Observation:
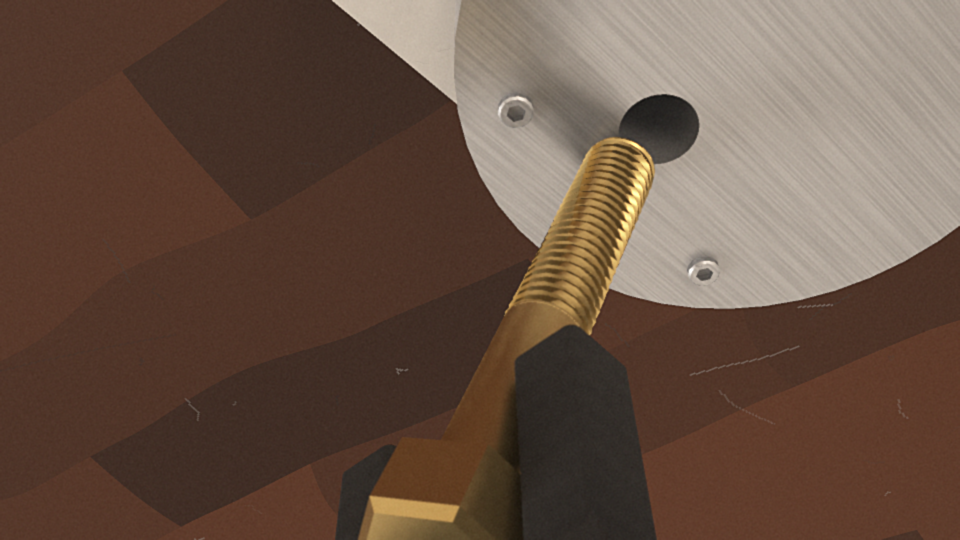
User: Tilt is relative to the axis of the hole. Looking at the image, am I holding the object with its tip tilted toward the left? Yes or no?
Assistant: No

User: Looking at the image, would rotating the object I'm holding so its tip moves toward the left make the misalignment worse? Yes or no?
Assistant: No

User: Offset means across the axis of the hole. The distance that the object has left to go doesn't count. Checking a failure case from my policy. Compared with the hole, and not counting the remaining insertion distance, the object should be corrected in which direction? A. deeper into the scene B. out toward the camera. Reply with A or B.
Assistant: B

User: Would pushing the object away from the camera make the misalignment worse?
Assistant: Yes

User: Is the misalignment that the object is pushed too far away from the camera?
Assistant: Yes

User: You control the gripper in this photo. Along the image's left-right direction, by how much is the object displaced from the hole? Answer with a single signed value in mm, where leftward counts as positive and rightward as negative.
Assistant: +6.2 mm
